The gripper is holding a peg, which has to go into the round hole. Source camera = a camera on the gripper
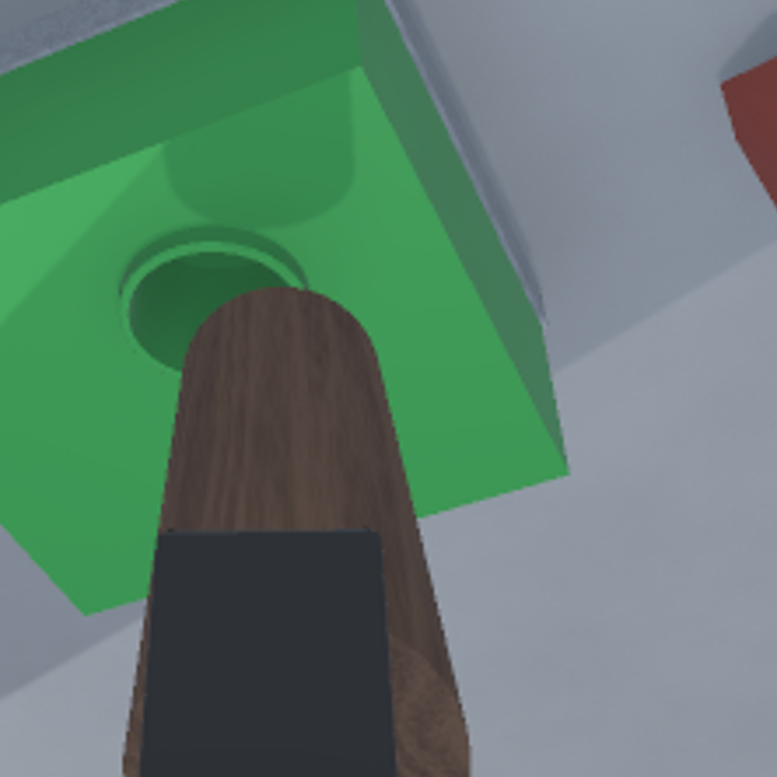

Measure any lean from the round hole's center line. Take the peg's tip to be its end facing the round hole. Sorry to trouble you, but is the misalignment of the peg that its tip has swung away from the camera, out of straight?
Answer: Yes

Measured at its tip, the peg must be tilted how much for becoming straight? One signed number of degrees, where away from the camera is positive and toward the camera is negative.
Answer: -27°

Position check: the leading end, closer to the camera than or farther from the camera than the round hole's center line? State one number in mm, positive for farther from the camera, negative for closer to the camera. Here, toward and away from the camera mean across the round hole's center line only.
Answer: -18

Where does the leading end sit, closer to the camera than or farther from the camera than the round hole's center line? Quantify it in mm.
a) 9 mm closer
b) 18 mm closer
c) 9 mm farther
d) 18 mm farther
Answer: b
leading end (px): (281, 382)
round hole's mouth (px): (214, 317)
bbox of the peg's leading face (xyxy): [181, 286, 380, 474]
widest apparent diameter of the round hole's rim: 172 px
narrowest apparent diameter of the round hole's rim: 125 px
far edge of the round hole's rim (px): (214, 377)
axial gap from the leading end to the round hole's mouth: 33 mm
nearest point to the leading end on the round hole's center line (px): (208, 465)
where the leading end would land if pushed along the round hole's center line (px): (280, 235)
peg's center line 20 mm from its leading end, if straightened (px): (281, 488)
